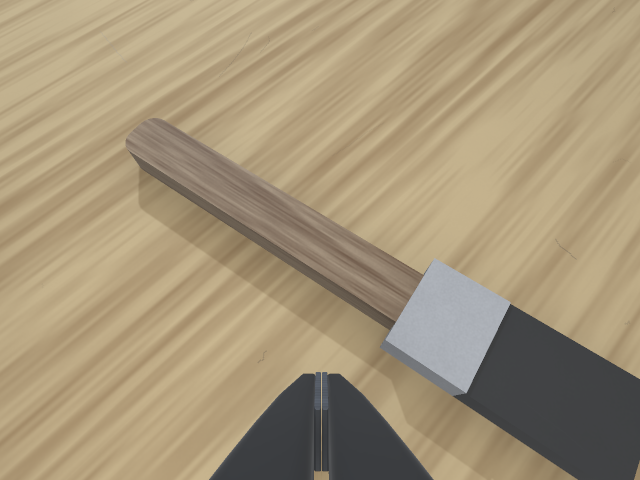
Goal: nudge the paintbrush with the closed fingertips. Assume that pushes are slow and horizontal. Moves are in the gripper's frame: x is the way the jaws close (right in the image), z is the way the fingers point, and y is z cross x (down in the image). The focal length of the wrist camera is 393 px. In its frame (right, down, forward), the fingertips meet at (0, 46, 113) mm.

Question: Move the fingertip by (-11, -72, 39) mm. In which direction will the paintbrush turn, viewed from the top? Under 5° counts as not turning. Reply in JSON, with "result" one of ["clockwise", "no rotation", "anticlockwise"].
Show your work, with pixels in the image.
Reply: The push goes from (321, 397) to (292, 163).
In the image, it goes mostly up.
The center of mass is at (375, 284).
The push's line passes left of the center of mass.
Pushing up, left of the center of mass, turns it clockwise.
Answer: {"result": "clockwise"}
